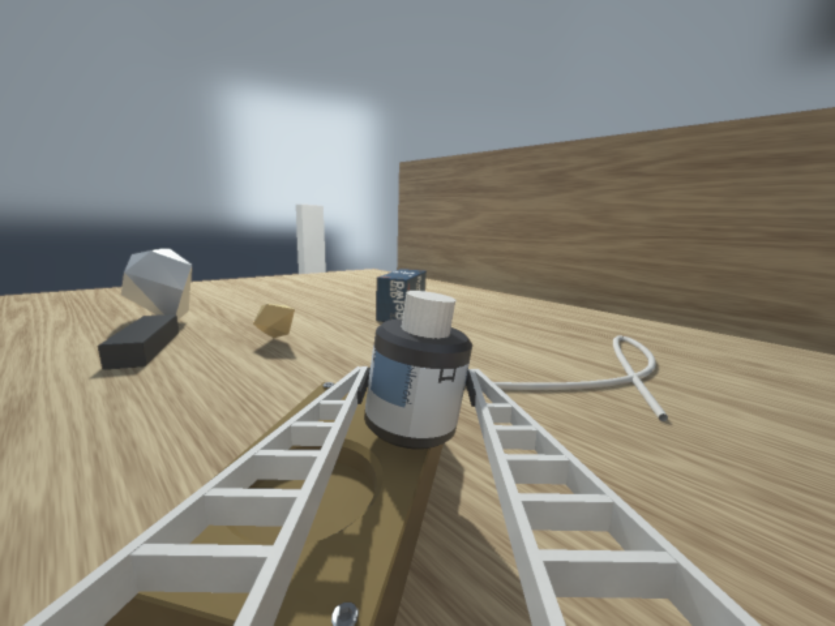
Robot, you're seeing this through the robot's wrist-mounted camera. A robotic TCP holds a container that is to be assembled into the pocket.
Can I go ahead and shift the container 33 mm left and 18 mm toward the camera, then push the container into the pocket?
Not yet. Tilt the container's back end 7 deg left, pivoting on its lower end. Then make that move, and push it straight in.
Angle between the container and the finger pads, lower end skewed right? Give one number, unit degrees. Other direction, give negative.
-8
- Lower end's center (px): (409, 424)
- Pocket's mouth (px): (307, 480)
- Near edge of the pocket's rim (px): (294, 539)
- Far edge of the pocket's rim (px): (315, 439)
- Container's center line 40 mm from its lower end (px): (427, 318)
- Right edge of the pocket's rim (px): (376, 474)
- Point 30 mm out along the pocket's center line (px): (302, 388)
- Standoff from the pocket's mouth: 5 mm
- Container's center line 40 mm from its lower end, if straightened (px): (413, 318)
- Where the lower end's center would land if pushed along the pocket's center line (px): (409, 438)
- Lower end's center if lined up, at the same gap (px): (306, 464)
